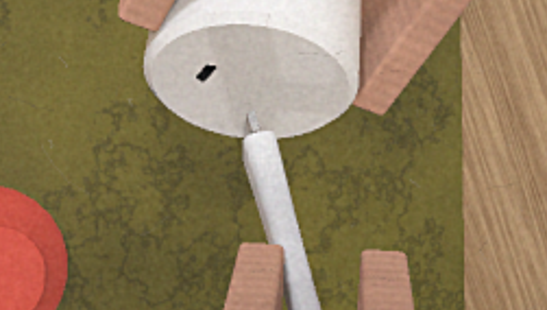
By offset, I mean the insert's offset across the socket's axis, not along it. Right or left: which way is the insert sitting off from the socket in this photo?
right
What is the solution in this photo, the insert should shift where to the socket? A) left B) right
A
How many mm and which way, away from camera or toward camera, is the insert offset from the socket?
5 mm away from the camera.
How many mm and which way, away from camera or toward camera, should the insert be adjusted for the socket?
5 mm toward the camera.
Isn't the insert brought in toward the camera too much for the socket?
No
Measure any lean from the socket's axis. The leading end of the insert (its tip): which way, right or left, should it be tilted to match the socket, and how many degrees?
Right, 19°
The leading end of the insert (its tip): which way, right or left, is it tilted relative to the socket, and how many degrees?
Left, 19°
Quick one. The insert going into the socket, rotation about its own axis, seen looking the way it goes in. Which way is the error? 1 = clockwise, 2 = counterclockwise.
2
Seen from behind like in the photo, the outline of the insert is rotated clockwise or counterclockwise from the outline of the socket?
counterclockwise
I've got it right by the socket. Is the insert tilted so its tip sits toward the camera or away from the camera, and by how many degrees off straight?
Tip toward the camera, 3°
